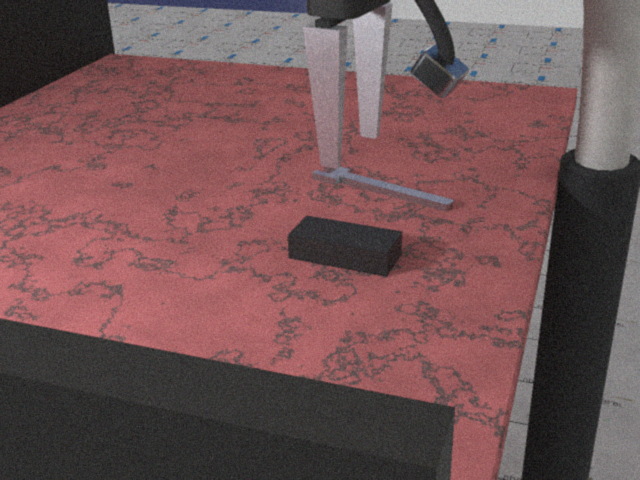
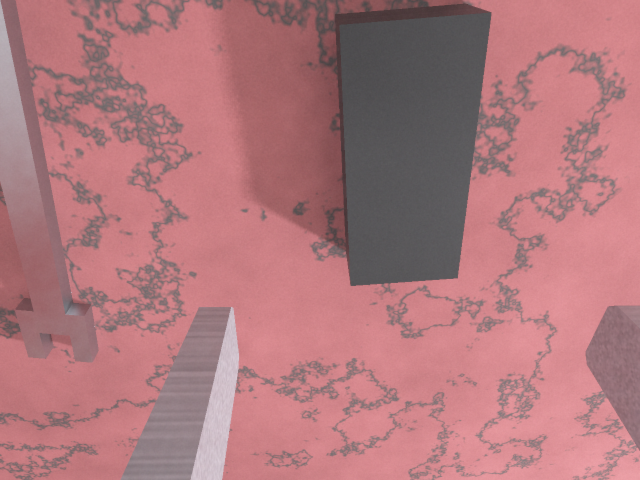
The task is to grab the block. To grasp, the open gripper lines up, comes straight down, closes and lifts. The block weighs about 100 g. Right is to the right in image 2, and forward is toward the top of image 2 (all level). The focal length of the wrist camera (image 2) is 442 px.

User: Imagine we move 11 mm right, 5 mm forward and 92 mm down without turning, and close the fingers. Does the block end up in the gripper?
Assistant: Yes
